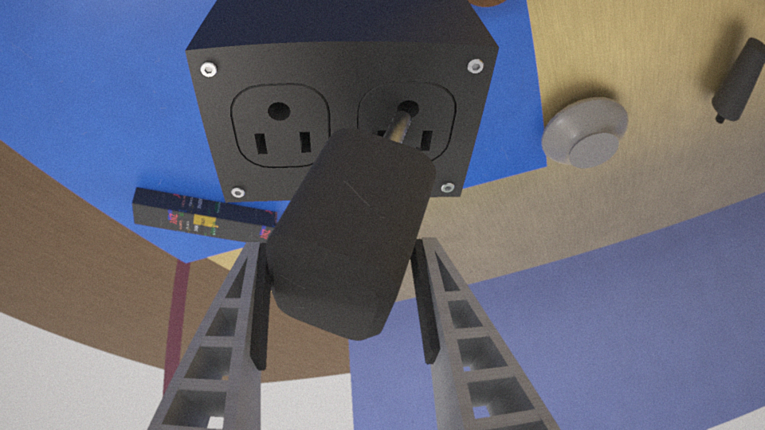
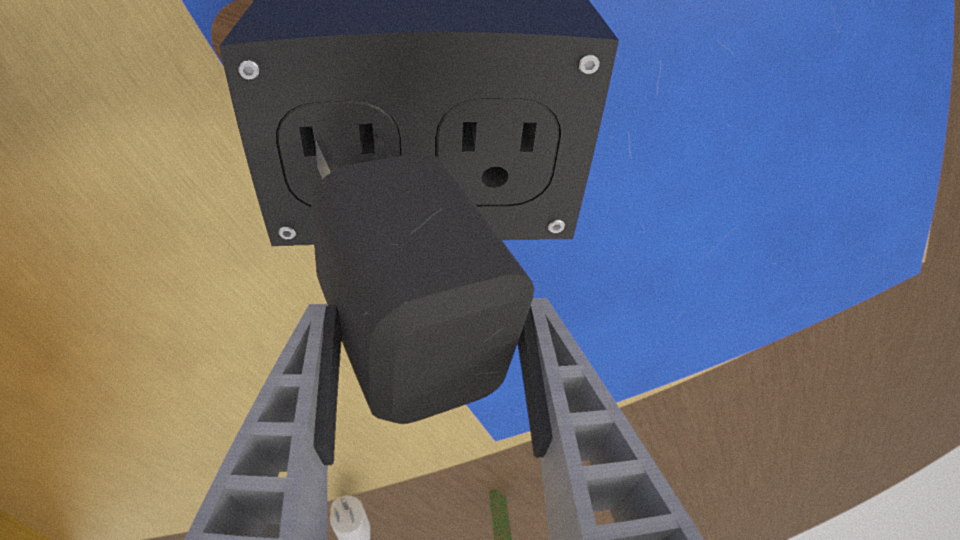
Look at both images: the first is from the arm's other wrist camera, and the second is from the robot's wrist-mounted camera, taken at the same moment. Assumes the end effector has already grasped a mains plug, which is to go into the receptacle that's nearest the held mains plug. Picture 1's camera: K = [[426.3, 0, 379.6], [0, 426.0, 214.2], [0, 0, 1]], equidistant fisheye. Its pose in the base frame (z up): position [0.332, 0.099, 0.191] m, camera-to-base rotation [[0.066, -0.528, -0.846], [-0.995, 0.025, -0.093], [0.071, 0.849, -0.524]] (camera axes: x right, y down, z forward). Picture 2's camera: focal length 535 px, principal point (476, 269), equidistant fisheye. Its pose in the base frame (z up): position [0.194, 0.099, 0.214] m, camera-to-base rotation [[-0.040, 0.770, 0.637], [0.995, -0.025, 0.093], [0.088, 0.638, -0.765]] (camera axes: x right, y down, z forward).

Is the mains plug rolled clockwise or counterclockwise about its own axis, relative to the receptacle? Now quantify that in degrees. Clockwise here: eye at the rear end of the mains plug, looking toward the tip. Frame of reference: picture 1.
clockwise, 7°

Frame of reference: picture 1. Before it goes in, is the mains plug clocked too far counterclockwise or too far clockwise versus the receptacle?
clockwise

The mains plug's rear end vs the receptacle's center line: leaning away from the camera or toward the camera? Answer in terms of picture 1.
toward

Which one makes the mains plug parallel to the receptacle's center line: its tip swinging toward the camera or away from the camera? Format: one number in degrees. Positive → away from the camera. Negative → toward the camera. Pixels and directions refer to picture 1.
-5

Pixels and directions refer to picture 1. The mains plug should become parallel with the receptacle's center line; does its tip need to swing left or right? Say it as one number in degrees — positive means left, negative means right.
21

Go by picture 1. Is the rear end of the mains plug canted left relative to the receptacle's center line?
yes

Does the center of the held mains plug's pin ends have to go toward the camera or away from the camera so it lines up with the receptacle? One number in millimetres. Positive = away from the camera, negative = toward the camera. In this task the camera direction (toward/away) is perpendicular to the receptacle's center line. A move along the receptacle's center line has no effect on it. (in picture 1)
0
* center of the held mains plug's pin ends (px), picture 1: (398, 133)
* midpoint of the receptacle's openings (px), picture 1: (406, 126)
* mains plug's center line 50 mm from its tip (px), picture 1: (329, 287)
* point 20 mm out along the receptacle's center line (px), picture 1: (416, 177)
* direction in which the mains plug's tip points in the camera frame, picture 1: [0.30, -0.72, 0.62]
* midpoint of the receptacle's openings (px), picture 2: (339, 159)
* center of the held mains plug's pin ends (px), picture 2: (349, 167)
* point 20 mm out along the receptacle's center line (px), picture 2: (328, 222)
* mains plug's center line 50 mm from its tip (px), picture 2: (445, 348)
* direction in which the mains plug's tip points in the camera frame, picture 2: [-0.45, -0.67, 0.59]
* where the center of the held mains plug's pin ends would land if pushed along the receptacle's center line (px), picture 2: (350, 158)
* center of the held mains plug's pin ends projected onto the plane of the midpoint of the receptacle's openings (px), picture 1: (397, 126)

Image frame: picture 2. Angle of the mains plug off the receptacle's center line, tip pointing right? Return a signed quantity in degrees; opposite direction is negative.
-21
